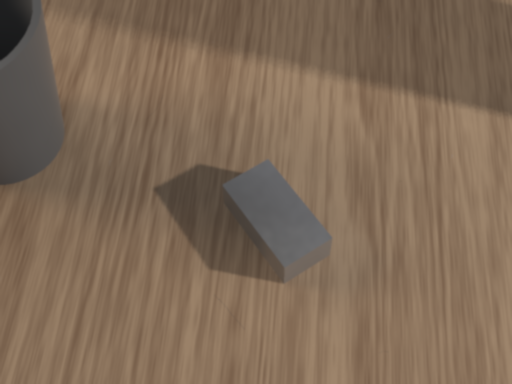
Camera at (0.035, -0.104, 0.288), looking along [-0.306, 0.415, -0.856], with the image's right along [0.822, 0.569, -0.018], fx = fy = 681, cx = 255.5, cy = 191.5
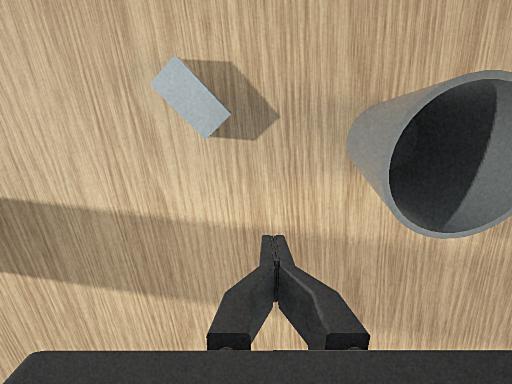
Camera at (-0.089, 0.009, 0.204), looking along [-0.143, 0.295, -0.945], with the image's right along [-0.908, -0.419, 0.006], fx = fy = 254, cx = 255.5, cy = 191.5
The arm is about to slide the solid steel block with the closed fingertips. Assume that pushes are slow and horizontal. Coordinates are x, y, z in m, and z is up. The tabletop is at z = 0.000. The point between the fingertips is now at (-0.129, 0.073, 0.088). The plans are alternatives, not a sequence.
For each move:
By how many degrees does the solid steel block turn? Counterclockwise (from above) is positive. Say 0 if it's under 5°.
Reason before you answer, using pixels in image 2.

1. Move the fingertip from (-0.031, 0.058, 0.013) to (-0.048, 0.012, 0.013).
Center of mass: (193, 99)
Path: (154, 132) to (198, 81)
Looking along the push, its line passes 0.005 m left of the center of mass.
Pushing on the left turns it clockwise.
Answer: -44

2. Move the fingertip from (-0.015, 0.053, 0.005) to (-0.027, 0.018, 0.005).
Center of mass: (193, 99)
Path: (139, 116) to (169, 76)
Looking along the push, its line passes 0.023 m left of the center of mass.
Pushing on the left turns it clockwise.
Answer: -33
